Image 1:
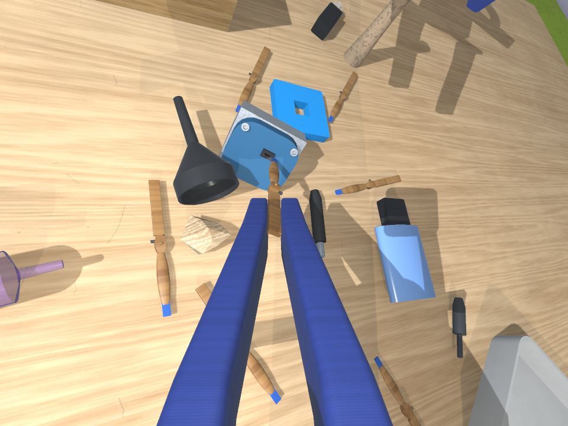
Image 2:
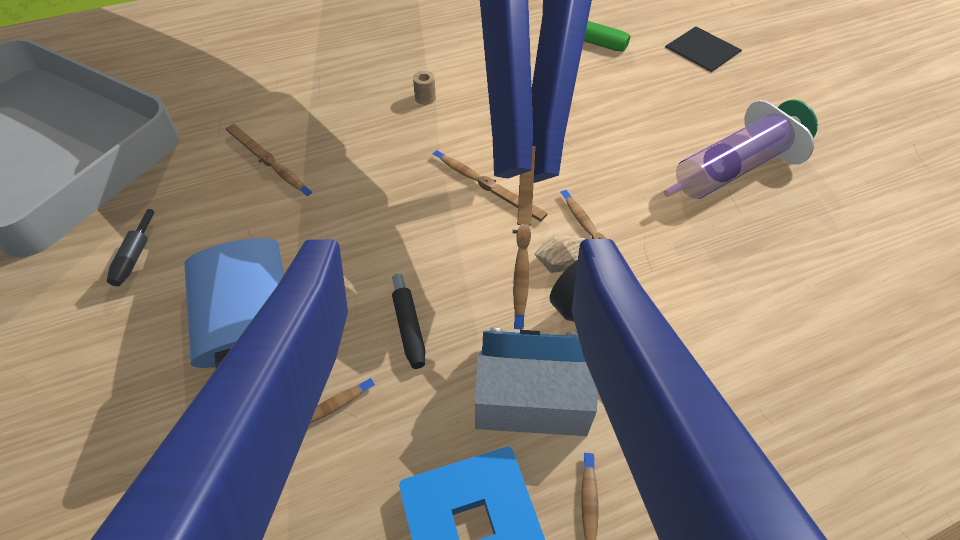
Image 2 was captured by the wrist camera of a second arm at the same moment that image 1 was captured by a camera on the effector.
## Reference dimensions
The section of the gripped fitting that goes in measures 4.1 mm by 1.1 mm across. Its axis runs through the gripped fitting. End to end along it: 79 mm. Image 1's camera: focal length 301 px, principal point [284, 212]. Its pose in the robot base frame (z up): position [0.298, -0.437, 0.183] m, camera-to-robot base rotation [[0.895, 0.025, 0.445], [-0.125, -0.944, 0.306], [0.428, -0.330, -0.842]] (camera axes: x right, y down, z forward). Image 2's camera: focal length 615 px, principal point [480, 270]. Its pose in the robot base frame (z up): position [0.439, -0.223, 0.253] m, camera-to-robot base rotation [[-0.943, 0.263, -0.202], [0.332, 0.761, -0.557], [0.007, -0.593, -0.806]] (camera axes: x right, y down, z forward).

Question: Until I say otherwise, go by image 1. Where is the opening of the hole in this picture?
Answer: [267, 155]
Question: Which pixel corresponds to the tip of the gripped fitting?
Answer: [274, 159]
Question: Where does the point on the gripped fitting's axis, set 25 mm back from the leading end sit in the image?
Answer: [274, 176]
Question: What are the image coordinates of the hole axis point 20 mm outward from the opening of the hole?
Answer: [266, 168]
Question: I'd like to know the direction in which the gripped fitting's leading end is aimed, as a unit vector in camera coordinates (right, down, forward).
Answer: [-0.03, -0.55, 0.83]
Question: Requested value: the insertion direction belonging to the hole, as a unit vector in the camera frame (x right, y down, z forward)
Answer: [-0.03, -0.55, 0.83]
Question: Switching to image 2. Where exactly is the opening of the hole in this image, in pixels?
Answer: [530, 330]
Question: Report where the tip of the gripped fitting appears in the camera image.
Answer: [518, 329]
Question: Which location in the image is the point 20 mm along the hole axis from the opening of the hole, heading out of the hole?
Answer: [532, 283]
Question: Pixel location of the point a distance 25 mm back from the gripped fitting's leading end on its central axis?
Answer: [521, 270]
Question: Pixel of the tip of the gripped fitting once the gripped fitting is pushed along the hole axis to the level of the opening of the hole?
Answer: [518, 329]
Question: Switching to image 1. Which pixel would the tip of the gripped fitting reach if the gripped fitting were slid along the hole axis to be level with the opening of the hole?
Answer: [274, 158]
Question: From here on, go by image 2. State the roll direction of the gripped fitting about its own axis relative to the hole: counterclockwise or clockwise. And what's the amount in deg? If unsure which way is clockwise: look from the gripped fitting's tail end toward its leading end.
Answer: Can't tell exactly from this view: probably between 23 degrees clockwise and 16 degrees counterclockwise. I'd look again from closer, or from another side.
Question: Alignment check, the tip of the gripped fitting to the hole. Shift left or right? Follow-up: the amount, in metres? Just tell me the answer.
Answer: 0.0048 m right
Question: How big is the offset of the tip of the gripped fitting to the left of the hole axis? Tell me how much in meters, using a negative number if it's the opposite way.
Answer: +0.0048
